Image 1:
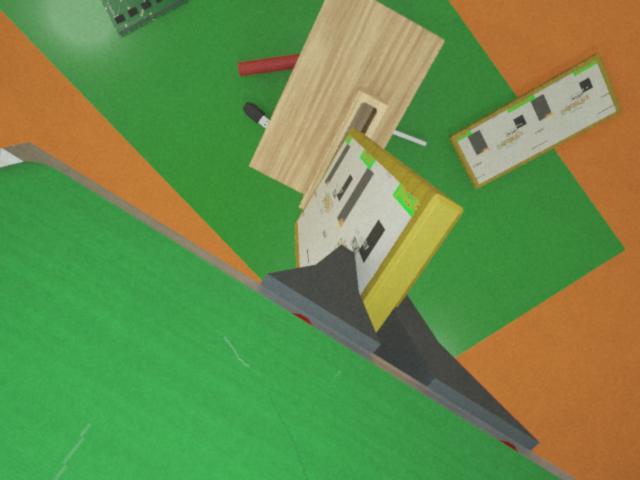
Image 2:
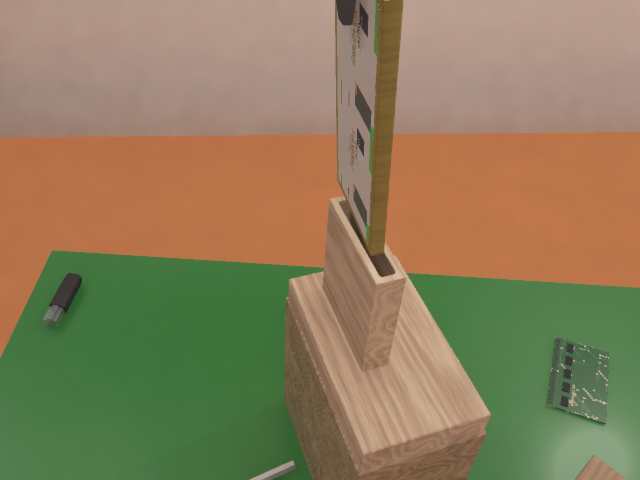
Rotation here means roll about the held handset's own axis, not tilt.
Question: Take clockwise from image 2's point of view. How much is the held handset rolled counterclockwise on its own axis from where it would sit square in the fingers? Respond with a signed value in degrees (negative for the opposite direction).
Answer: +3
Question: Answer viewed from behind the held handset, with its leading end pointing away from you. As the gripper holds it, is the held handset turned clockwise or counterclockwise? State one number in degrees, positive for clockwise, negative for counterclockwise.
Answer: -3
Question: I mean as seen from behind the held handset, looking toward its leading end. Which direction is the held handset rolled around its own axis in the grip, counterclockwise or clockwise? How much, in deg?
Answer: Counterclockwise, 3 degrees
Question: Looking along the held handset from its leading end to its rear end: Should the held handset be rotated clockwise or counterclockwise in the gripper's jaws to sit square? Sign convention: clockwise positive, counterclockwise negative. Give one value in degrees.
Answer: -3
